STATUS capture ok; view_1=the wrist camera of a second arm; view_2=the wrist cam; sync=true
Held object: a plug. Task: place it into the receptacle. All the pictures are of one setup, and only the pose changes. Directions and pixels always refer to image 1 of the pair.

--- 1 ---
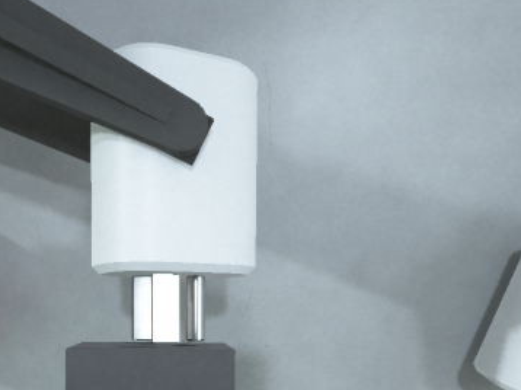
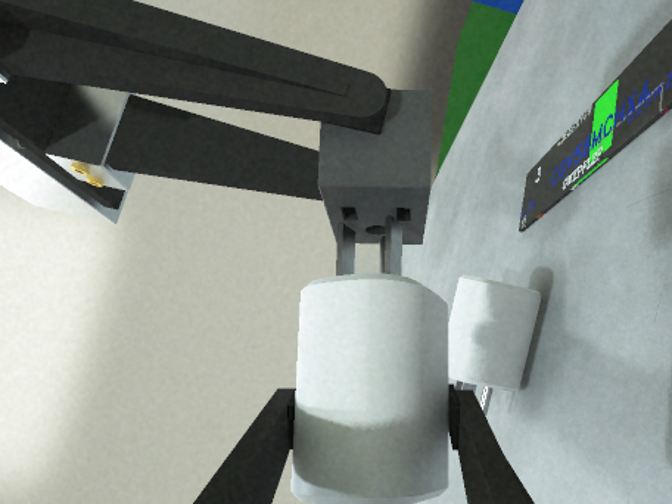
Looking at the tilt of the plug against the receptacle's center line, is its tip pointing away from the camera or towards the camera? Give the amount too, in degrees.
0.0°
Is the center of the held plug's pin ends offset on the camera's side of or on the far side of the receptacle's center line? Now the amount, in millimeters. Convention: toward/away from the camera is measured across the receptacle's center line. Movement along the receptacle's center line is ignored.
0.4 mm to the far side
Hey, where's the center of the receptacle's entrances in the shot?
(160, 345)
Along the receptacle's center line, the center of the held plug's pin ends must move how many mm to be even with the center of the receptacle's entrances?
0.9 mm

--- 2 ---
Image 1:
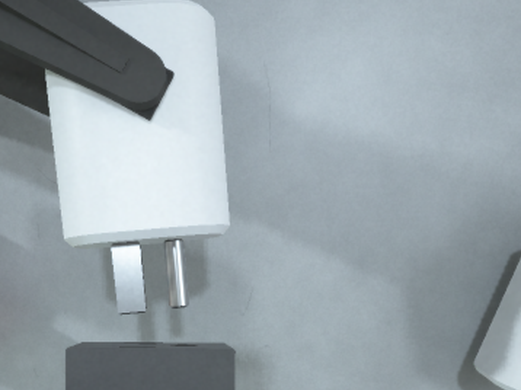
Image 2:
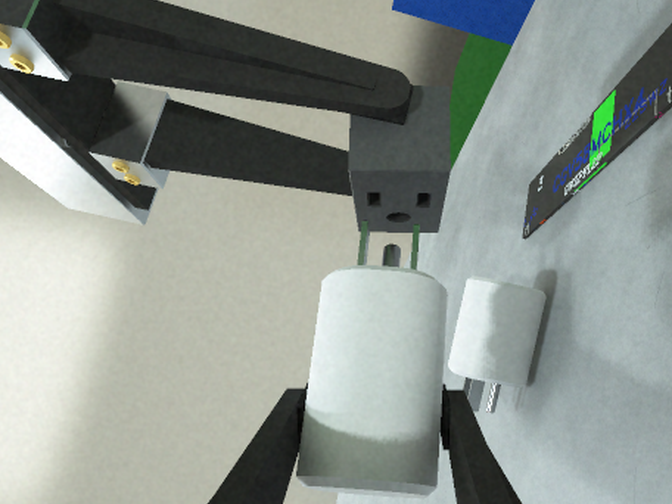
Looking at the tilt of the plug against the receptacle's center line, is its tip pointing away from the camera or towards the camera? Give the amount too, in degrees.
4.0° away
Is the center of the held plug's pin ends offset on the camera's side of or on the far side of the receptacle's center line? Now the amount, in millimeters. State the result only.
1.7 mm to the camera's side
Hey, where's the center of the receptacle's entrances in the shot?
(160, 345)
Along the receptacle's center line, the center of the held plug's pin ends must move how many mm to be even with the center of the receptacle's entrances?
8.6 mm
